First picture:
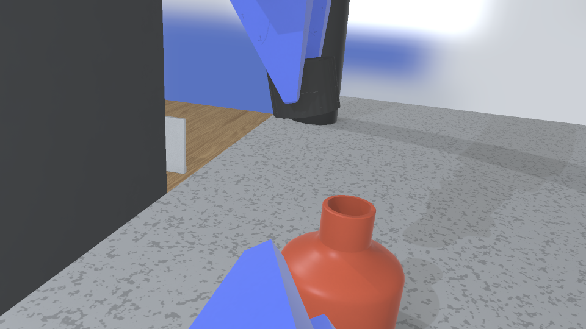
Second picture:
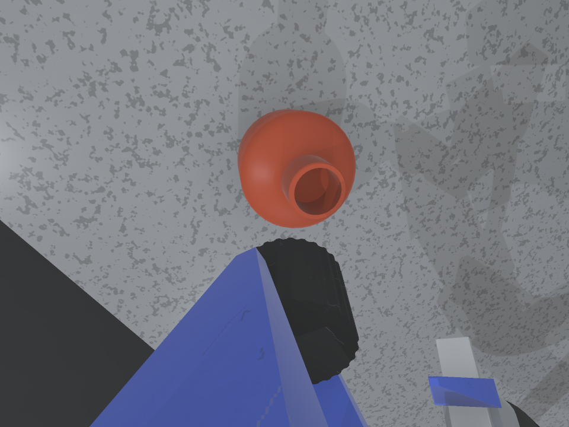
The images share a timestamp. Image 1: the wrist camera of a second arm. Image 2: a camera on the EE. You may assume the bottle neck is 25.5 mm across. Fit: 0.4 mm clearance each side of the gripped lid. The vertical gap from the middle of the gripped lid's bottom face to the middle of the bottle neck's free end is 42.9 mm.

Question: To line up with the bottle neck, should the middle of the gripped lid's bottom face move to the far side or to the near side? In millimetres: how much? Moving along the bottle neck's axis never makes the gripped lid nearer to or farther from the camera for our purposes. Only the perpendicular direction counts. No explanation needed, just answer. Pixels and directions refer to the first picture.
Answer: near side, 2.5 mm
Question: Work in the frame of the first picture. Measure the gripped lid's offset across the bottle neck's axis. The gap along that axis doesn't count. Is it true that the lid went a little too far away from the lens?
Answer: Yes
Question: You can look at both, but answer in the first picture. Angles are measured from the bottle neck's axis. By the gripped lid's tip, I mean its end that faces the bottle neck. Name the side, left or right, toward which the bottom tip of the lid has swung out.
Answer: right
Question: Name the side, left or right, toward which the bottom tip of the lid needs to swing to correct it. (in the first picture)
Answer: left
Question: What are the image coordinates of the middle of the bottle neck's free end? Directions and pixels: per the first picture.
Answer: (349, 205)
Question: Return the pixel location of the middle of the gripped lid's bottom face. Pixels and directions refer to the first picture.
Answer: (306, 110)
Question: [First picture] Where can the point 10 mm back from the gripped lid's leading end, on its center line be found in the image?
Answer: (303, 88)
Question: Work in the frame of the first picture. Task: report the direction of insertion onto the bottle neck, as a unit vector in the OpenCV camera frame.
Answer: [-0.08, 0.94, 0.34]
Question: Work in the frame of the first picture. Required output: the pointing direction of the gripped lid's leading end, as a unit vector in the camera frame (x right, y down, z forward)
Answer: [0.14, 0.94, 0.30]
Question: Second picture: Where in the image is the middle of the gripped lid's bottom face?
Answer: (289, 280)
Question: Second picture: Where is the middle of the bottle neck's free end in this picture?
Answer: (318, 192)
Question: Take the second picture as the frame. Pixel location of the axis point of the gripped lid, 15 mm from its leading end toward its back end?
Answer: (290, 323)
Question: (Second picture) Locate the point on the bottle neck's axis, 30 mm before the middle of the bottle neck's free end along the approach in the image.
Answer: (345, 218)
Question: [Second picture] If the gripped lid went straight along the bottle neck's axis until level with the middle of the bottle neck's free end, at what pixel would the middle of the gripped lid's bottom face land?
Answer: (269, 223)
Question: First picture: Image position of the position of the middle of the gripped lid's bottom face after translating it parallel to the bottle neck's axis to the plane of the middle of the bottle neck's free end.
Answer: (298, 197)
